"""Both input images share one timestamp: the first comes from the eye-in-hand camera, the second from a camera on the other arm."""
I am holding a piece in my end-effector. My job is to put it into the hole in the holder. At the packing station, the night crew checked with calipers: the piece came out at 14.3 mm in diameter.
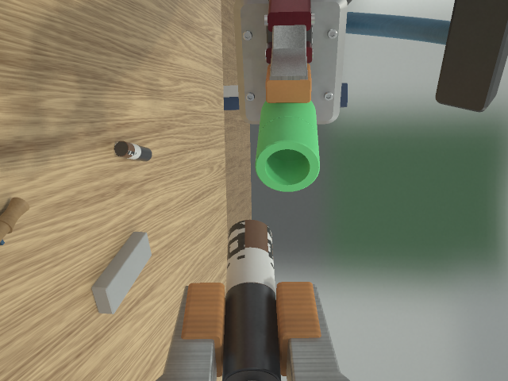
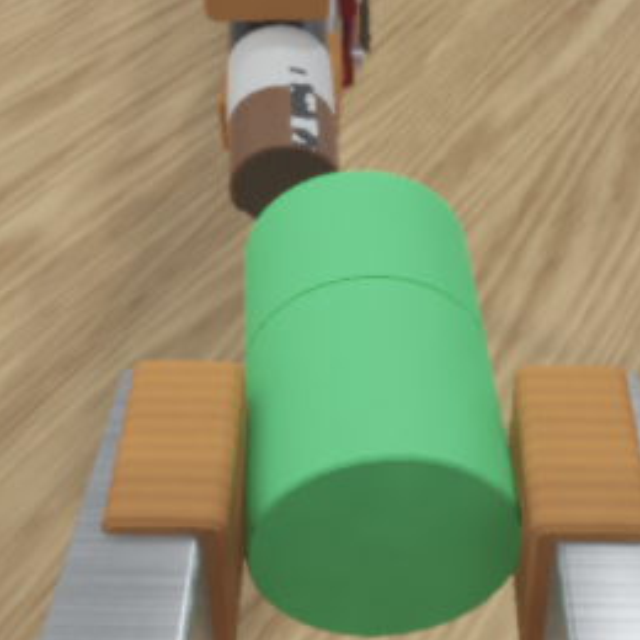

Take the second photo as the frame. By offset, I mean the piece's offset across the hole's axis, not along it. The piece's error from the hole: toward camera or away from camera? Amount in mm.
Away from camera, 12 mm.

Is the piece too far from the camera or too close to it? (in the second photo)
Too far from the camera, by 12 mm.

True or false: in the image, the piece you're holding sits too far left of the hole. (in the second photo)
True

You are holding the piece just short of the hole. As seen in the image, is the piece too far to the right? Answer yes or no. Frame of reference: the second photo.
No

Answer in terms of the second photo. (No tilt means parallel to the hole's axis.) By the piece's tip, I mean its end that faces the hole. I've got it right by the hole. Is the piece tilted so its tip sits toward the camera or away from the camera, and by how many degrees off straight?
Tip away from the camera, 5°

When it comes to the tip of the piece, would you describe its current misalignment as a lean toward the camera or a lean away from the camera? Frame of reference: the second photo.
Away
